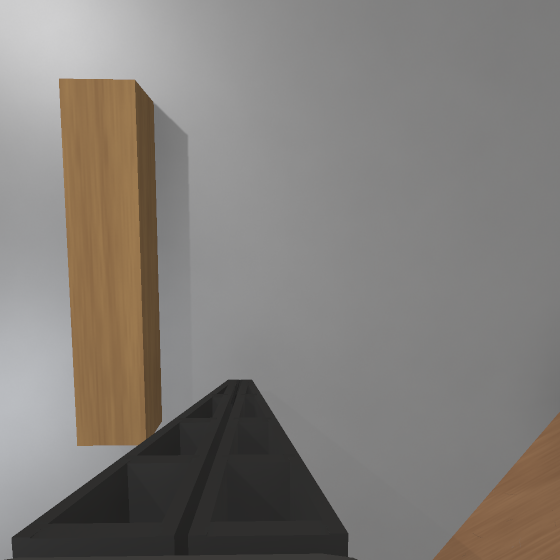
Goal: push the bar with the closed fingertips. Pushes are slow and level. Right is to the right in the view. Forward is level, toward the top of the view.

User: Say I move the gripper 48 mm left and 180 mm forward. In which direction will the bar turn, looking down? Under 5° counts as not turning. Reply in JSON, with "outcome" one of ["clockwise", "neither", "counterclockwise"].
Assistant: {"outcome": "neither"}

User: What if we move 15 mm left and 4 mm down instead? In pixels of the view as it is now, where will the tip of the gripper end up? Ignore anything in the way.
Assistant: [212, 383]

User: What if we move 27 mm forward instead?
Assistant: [239, 332]

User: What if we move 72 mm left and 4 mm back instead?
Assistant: [95, 394]
